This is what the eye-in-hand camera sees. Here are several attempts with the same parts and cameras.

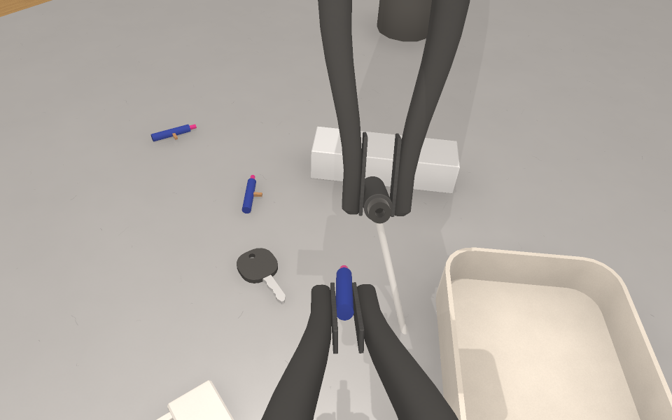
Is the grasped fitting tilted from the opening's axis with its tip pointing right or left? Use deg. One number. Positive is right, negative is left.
1
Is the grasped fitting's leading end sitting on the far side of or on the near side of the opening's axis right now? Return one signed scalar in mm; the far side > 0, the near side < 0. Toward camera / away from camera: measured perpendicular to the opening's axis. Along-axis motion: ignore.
21

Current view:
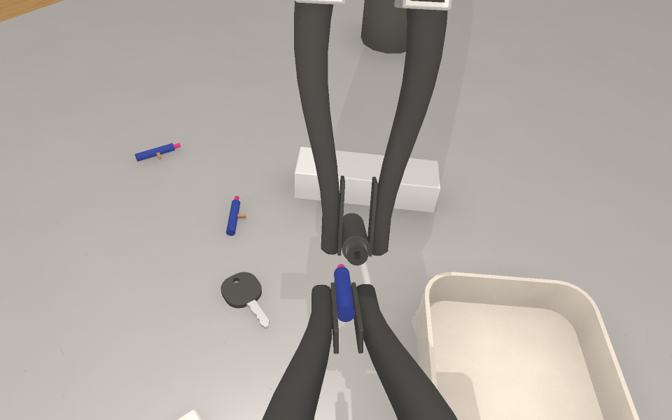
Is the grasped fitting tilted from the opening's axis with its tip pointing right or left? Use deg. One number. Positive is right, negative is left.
0
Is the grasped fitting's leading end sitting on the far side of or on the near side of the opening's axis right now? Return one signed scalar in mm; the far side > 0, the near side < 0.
3

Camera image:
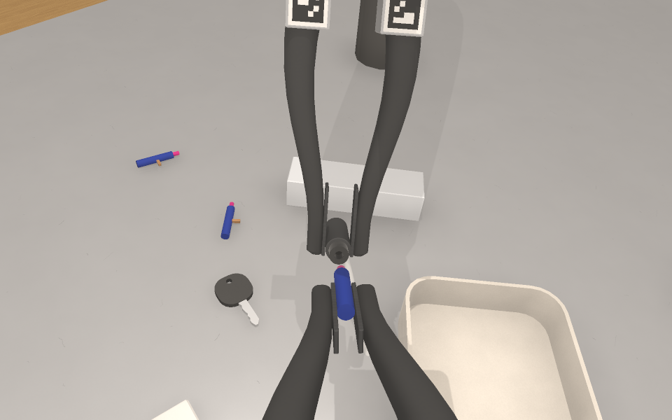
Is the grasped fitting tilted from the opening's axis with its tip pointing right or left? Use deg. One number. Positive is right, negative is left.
0
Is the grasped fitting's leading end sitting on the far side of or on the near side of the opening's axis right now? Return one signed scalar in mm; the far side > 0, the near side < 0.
-3

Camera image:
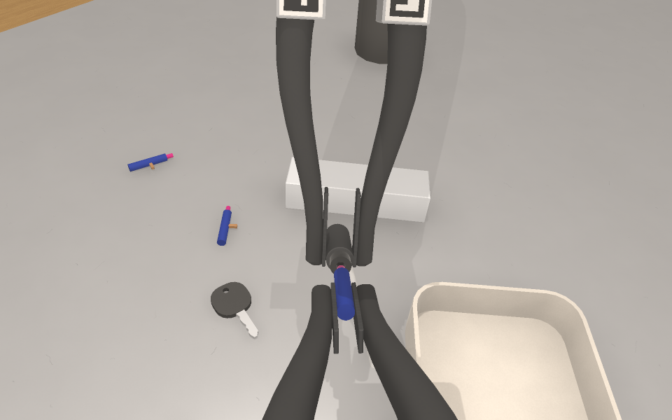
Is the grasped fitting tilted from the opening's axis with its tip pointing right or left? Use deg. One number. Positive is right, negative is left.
0
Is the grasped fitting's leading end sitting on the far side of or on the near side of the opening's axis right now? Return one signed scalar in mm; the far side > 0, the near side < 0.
0

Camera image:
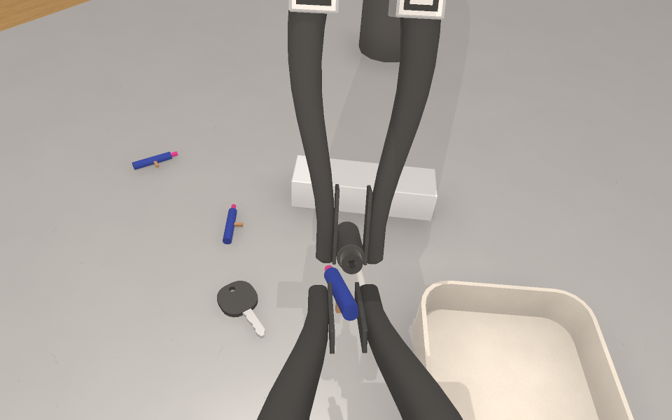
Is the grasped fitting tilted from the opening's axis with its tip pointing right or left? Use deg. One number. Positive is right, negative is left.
-11
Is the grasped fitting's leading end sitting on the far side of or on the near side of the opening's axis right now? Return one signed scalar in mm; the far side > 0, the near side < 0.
1

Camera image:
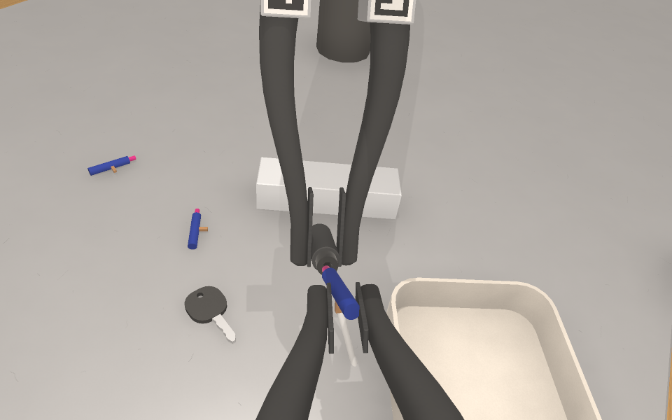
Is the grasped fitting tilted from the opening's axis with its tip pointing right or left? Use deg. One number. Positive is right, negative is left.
-8
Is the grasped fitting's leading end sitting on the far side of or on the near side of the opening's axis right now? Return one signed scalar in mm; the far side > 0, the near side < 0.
0

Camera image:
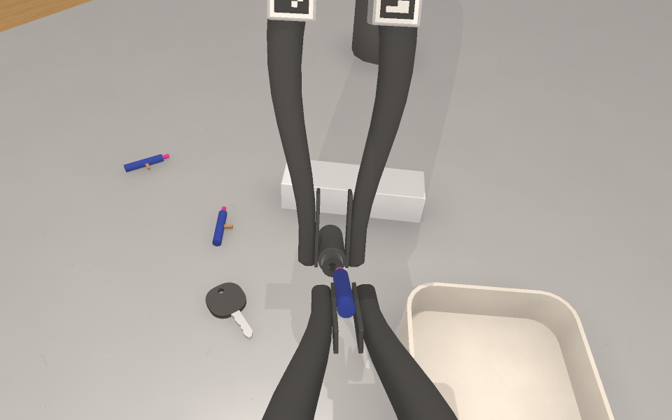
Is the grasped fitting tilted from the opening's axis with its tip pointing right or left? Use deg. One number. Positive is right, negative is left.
-1
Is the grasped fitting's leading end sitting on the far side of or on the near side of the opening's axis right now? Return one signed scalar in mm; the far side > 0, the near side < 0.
1

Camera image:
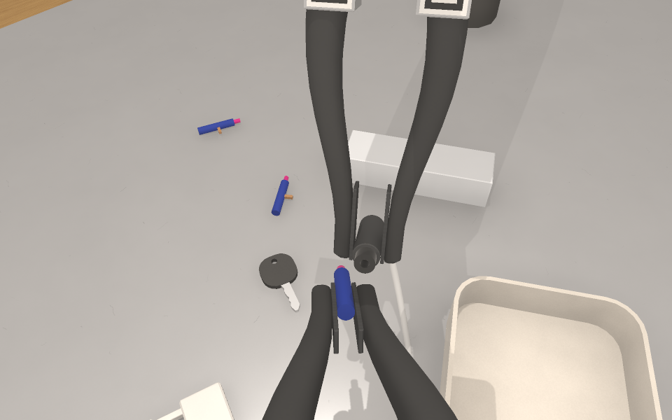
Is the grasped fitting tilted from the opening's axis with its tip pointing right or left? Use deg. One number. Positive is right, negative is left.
-10
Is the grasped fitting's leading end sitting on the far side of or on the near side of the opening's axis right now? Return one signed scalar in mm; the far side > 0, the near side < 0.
4
